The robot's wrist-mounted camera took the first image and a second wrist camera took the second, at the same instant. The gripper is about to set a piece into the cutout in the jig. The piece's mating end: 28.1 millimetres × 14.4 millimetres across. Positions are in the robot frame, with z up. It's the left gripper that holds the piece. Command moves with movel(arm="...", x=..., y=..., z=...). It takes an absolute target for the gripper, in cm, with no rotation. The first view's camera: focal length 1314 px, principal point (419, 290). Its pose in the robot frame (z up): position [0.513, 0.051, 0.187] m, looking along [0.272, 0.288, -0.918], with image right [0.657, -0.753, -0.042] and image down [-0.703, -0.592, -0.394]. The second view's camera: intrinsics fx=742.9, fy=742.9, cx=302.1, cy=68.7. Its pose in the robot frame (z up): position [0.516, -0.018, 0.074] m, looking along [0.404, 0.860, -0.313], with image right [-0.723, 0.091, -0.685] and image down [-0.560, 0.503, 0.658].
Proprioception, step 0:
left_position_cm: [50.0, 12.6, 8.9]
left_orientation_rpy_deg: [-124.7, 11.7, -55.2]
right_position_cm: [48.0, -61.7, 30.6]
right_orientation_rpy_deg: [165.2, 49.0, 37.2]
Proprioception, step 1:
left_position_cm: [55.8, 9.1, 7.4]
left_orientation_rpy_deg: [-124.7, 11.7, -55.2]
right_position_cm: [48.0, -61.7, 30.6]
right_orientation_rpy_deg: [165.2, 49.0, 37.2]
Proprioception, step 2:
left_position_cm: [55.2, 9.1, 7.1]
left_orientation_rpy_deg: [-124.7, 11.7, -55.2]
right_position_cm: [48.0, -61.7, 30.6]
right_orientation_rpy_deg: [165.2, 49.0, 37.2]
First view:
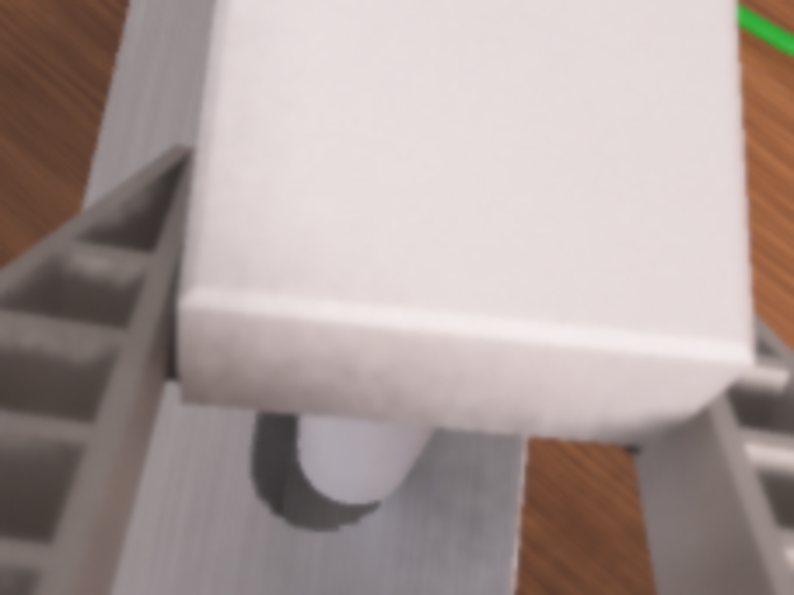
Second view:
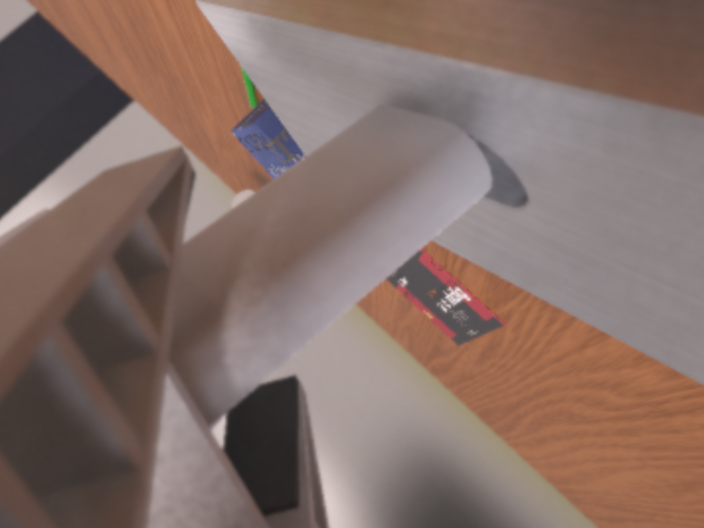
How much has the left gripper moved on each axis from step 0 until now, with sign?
[5.2, -3.5, -1.8]
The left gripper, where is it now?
[55.2, 9.1, 7.1]
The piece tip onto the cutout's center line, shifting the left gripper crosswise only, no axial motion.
movel(arm="left", x=54.9, y=9.3, z=7.1)
